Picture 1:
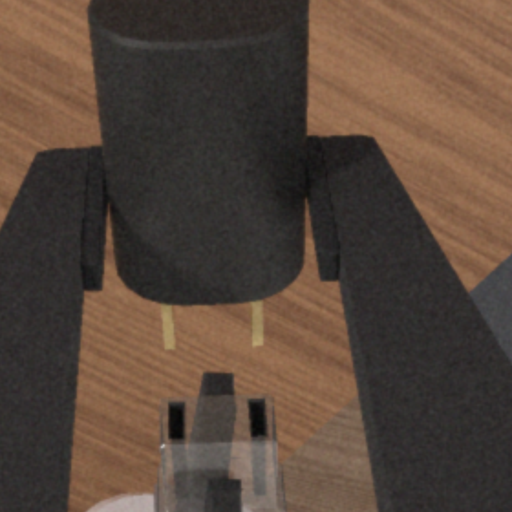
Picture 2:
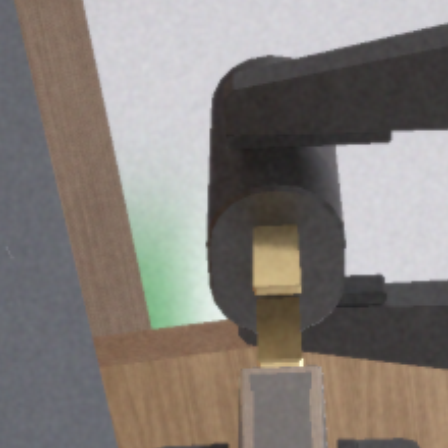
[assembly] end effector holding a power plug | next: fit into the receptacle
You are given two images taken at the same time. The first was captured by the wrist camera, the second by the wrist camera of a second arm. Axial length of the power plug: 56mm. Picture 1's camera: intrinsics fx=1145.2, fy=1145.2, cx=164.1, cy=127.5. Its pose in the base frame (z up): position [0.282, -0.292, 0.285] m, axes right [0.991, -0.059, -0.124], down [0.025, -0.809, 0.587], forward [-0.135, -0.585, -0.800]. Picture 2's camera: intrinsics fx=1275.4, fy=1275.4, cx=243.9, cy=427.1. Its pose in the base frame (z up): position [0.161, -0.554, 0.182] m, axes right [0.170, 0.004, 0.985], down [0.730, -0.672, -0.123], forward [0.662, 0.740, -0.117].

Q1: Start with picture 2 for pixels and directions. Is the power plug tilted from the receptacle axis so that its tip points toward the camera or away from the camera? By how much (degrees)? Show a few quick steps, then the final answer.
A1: Tip at [278, 329]
30 mm back along its center line: [274, 209]
If it were straight, that would be at [274, 209]
The difference has a component of 0.0 px toward the camera
At about 5.53 px/mm, that's 0.0 / 5.53 = 0.0 mm
Its tail end leans asin(0.0 / 30) = 0° that way
Final answer: 0 deg
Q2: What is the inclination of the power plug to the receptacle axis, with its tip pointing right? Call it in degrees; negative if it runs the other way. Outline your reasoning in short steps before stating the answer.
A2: Tip at [278, 329]
30 mm back along its center line: [274, 209]
If it were straight, that would be at [274, 209]
The difference has a component of 0.0 px left
At about 6.47 px/mm, that's 0.0 / 6.47 = 0.0 mm
Its tail end leans asin(0.0 / 30) = 0° that way
Final answer: 0
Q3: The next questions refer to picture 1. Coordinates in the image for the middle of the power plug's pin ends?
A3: [213, 333]
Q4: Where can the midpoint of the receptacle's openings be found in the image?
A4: [217, 418]
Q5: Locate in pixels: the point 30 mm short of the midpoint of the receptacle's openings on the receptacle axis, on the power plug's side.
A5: [210, 277]
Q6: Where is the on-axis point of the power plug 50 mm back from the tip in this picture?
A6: [199, 42]
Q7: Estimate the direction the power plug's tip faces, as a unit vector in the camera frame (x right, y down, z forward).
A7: [0.06, 0.81, 0.58]
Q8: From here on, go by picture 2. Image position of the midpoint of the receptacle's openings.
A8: [282, 420]
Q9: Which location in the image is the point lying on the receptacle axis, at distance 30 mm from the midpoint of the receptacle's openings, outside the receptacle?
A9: [277, 281]
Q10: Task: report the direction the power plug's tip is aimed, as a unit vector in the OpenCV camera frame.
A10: [0.00, 0.67, -0.74]
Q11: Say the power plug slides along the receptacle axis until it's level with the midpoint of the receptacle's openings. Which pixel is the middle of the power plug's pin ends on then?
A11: [282, 420]
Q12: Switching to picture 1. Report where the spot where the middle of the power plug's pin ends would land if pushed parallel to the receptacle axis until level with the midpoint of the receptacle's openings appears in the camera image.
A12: [217, 418]
